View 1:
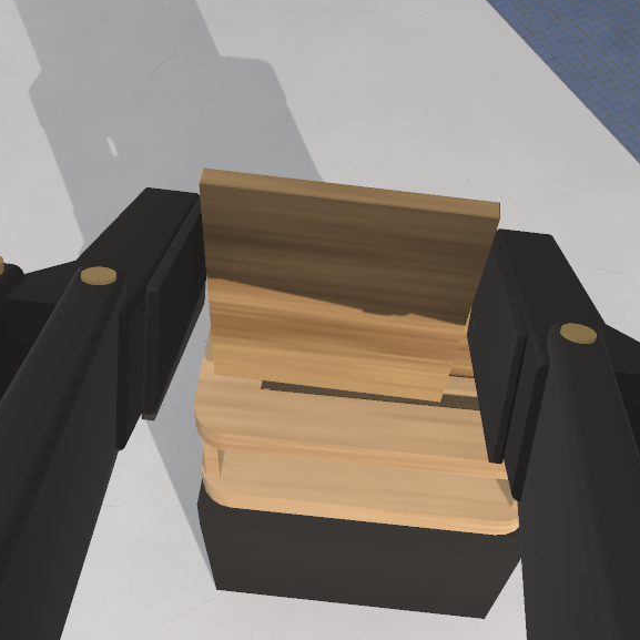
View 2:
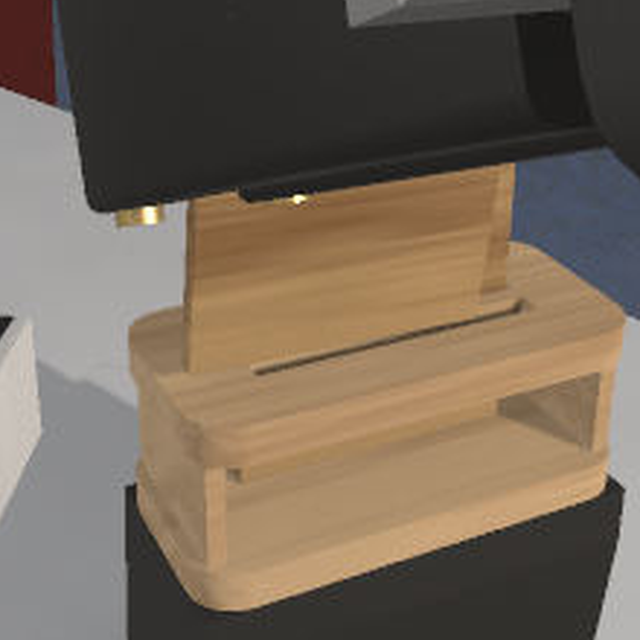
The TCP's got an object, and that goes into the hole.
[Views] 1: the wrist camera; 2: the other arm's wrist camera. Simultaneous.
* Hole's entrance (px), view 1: (377, 391)
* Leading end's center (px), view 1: (327, 381)
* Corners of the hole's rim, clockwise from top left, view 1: (263, 371), (493, 393), (493, 412), (260, 389)
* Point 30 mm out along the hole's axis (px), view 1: (388, 302)
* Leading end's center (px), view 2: (335, 340)
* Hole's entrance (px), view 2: (398, 333)
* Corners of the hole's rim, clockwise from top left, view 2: (245, 361), (522, 296), (538, 308), (257, 376)
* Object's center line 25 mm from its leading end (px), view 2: (350, 195)
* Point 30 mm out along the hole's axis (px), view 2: (405, 154)
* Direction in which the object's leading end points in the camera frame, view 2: [-0.10, 0.88, 0.47]
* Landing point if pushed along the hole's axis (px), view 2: (335, 346)
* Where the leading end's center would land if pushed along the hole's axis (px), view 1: (327, 384)
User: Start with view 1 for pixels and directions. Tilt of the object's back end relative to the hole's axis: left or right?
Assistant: Right
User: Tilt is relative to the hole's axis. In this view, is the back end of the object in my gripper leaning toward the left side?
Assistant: No
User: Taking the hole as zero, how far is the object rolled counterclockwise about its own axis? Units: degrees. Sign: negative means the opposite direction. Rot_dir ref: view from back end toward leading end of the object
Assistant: -0.5
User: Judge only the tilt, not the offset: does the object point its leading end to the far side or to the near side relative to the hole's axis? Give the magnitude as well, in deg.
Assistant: Far side, 5.5°
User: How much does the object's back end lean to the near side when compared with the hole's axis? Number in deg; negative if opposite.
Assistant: 5.5
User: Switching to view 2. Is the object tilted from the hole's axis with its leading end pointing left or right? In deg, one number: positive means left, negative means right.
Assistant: 4.2
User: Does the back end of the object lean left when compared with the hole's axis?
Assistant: No
